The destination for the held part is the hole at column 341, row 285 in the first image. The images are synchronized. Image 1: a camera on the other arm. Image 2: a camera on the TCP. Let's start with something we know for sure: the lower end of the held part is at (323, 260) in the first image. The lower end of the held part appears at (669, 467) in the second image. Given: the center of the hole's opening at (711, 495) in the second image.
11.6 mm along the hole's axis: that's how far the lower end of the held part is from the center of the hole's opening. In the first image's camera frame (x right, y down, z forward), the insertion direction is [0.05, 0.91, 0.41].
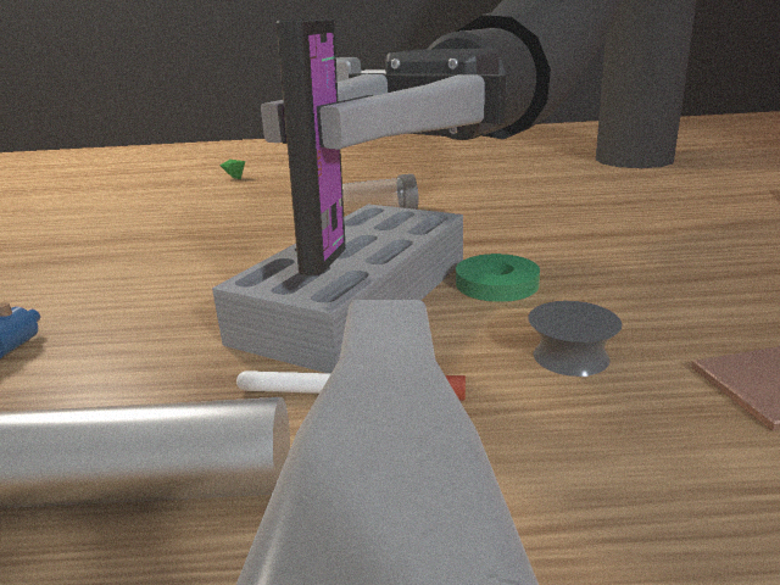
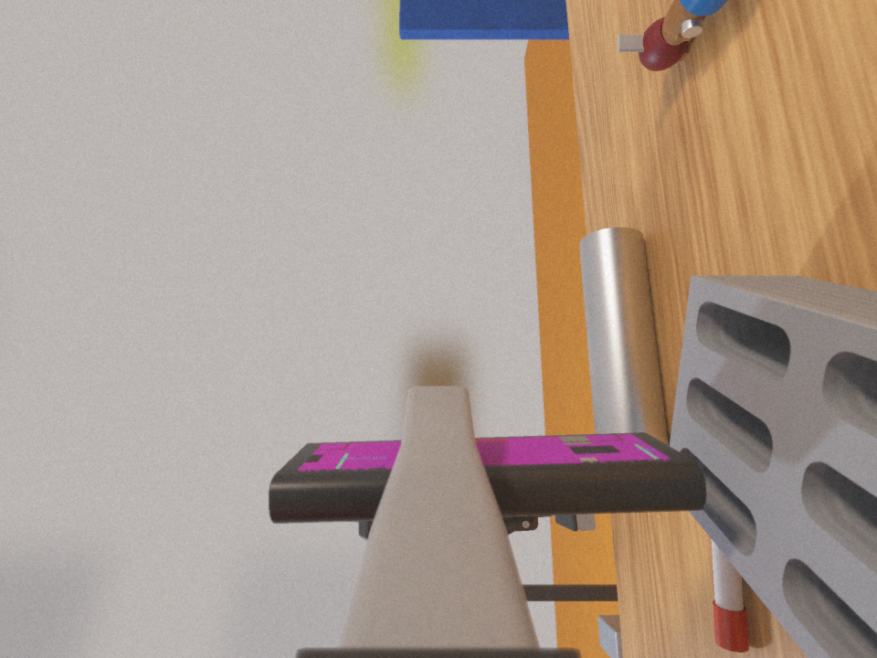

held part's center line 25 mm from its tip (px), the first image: (319, 206)
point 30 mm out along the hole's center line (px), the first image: (335, 222)
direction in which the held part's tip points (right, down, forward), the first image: [0.02, 0.91, 0.42]
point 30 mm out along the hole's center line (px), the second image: (597, 495)
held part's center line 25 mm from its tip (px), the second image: (573, 470)
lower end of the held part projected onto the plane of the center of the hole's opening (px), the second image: (713, 467)
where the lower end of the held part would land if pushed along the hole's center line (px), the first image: (325, 283)
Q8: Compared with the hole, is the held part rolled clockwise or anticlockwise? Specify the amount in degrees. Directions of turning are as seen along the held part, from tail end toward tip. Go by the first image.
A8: 12.6° anticlockwise
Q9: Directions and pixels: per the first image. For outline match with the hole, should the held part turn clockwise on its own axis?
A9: yes
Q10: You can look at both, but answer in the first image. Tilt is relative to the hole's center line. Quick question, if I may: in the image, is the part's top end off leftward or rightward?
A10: It is off 1.6° rightward.
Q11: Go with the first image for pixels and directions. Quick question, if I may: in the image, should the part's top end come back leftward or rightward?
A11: It should come back 1.6° leftward.
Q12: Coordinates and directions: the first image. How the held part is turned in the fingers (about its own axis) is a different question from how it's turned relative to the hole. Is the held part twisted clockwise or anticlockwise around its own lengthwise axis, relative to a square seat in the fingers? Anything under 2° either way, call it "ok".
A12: anticlockwise
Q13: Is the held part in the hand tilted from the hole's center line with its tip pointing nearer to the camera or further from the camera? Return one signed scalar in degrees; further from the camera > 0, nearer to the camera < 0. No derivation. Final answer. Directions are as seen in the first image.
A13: 1.0
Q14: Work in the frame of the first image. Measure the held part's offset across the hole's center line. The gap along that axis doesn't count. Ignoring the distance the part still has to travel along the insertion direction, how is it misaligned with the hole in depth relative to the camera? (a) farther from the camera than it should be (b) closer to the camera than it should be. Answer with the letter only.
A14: a
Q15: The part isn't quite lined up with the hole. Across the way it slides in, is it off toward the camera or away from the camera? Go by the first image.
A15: away
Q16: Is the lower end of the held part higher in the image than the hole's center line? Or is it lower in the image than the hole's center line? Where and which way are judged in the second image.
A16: higher
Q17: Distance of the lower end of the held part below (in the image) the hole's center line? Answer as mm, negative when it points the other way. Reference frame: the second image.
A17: -7.2
